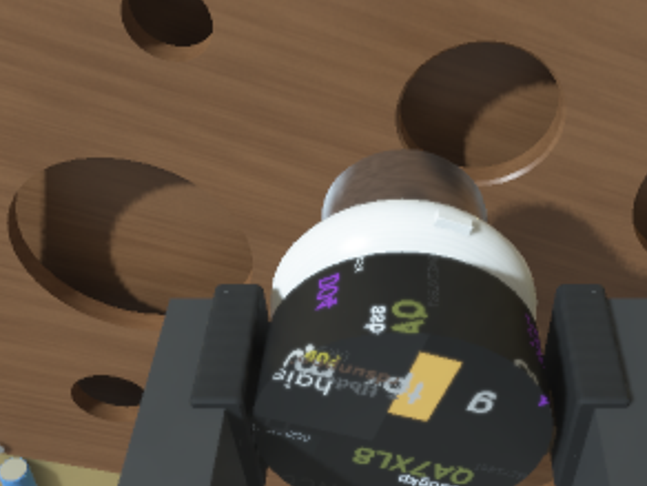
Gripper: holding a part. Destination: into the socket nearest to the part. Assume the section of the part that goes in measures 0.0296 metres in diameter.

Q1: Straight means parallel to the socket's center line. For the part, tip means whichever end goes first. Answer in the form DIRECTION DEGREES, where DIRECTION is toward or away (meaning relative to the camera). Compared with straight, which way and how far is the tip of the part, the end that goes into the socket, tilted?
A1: away 4
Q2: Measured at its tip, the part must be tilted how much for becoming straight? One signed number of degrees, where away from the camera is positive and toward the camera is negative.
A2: -4°
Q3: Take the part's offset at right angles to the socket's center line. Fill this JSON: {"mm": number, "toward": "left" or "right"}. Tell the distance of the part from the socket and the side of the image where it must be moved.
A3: {"mm": 15.6, "toward": "right"}
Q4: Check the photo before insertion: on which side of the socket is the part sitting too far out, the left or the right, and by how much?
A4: The left, 15.6 mm
